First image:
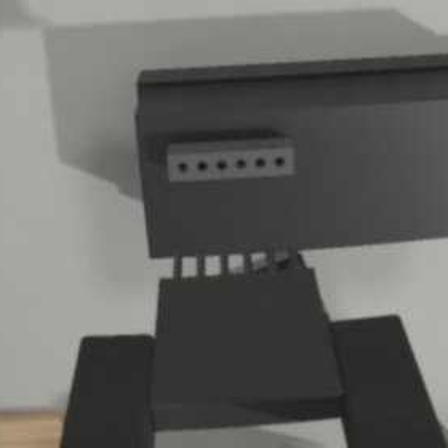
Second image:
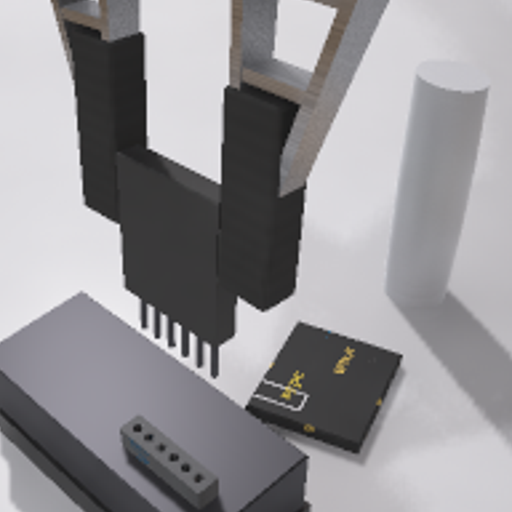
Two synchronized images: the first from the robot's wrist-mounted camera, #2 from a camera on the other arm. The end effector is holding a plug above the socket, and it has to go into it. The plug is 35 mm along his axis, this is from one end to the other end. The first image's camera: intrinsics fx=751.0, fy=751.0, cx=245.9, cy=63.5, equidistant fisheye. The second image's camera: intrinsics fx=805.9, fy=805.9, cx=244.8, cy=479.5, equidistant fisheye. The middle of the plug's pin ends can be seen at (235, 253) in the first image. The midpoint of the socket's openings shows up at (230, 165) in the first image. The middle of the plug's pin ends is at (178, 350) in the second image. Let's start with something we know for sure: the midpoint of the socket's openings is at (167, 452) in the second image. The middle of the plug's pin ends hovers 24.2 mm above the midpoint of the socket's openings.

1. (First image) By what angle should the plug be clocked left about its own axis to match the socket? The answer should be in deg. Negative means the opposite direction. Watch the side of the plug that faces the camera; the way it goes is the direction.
-0.5
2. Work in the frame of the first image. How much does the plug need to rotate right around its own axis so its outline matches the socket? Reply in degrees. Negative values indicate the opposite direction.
0.5
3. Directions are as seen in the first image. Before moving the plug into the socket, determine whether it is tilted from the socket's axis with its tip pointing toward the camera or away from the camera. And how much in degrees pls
toward, 3.7°
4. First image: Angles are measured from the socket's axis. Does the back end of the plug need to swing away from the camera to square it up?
No
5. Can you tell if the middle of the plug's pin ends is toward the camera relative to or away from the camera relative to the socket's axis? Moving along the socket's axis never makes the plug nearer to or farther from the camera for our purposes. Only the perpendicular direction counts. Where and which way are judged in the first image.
away
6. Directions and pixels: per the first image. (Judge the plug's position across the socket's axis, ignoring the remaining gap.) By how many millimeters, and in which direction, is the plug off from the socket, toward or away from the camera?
4.7 mm away from the camera
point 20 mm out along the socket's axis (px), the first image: (233, 214)
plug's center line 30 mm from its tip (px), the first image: (245, 387)
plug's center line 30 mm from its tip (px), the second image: (176, 199)
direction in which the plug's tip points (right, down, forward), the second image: [-0.04, 0.63, 0.77]
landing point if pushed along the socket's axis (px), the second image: (185, 439)
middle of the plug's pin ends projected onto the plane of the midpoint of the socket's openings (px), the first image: (231, 188)
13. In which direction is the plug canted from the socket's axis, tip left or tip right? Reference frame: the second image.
left
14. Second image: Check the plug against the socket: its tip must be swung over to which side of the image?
Right
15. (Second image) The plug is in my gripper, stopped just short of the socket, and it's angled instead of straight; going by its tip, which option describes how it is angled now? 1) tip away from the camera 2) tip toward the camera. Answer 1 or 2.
2
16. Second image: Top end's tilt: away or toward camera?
away
